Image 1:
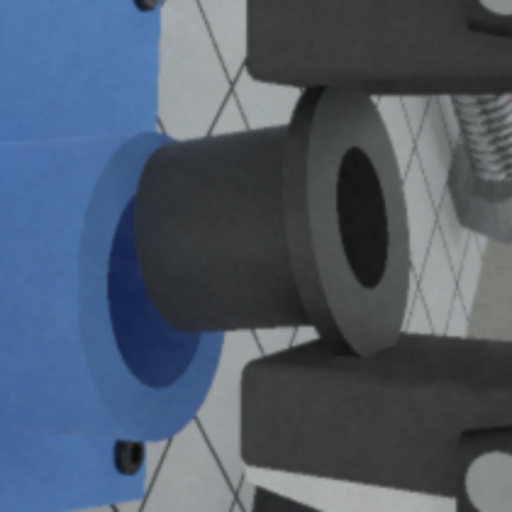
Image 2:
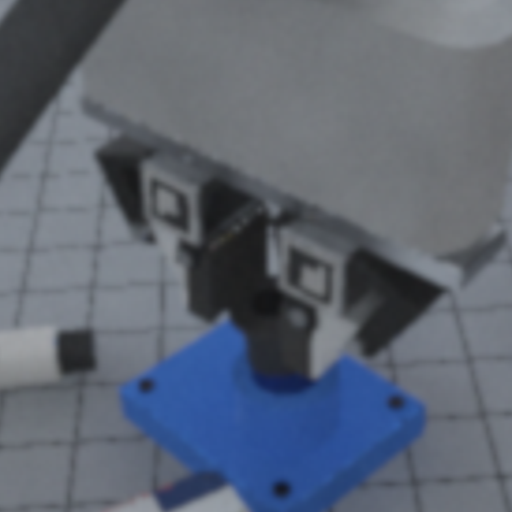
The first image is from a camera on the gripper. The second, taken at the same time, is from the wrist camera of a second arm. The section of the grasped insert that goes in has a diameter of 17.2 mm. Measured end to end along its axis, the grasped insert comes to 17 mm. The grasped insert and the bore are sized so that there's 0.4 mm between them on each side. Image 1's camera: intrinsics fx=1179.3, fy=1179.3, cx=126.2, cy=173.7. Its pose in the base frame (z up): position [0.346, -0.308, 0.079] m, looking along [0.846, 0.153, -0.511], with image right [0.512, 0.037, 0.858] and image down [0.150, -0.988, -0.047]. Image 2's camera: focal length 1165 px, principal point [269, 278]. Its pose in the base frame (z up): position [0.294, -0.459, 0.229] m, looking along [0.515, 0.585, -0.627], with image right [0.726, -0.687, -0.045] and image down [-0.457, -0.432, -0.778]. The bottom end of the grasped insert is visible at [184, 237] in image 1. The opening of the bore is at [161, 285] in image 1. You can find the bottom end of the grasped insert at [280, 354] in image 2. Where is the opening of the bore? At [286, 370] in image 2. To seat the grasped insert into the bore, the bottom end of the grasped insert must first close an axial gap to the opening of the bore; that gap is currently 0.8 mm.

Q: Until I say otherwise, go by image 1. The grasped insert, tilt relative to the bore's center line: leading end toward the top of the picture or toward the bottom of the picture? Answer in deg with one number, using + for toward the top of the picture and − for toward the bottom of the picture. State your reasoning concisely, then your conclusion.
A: Leading end at [184, 237]
10 mm back along its center line: [286, 225]
If it were straight, that would be at [287, 234]
The difference has a component of 9.0 px toward the top of the picture
At about 11.74 px/mm, that's 9.0 / 11.74 = 0.8 mm
Its rear end leans asin(0.8 / 10) = 5° that way, so its leading end points toward the bottom of the picture
=> -5
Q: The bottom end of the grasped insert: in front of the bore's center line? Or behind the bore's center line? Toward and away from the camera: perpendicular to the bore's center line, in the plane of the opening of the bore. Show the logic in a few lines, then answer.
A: Image 1: leading end at [184, 237], bore at [161, 285]
Image 2: leading end at [280, 354], bore at [286, 370]
Let g be the gap along the axis, d the offset away from image 1's camera, and s the offset downward in image 1
s ≈ -4.2 mm
In image 1 it looks 2.0 mm out along the axis: 0.87 g + 0.49 d + 0.01 s = 2.0
In image 2 it looks -1.2 mm across the axis (right is positive): 0.68 d + 0.74 s = -1.2
Solving: g = 0.8 mm, d = 2.8 mm
=> Behind
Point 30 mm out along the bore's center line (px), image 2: [281, 277]
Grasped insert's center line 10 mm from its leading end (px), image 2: [276, 324]
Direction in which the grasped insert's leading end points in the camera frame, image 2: [0.11, 0.80, 0.59]
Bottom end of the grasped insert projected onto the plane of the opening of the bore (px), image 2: [280, 357]
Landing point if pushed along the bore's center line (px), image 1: [176, 237]
